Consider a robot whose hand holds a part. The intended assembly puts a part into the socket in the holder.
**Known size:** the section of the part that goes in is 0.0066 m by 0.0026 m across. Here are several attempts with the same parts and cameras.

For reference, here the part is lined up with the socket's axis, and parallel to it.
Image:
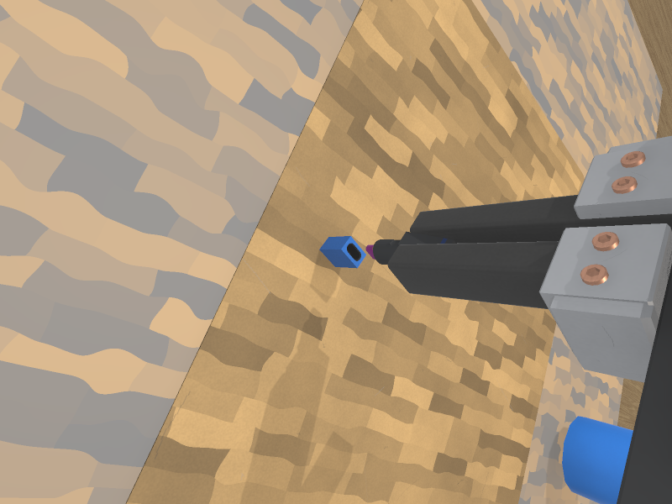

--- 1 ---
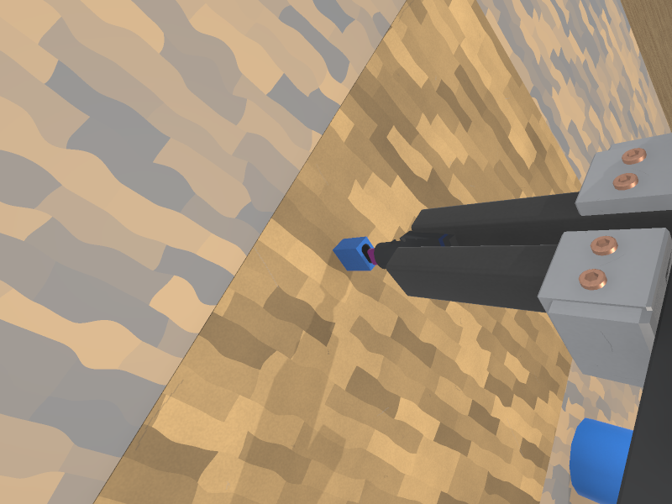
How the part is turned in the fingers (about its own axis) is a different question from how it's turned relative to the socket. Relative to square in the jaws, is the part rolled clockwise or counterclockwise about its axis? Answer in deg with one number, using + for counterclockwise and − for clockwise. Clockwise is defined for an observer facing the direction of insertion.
-20
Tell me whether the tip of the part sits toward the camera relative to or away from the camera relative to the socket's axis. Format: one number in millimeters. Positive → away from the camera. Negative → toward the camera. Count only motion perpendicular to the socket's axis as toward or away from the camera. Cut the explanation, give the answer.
-0.4
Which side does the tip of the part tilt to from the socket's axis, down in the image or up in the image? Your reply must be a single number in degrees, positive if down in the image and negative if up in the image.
2
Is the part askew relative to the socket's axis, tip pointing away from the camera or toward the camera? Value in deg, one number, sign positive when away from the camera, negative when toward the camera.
1
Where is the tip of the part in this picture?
x=372, y=256
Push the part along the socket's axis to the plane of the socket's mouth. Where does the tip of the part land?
x=368, y=257
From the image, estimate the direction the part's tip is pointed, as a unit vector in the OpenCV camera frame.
[-0.58, 0.08, 0.81]
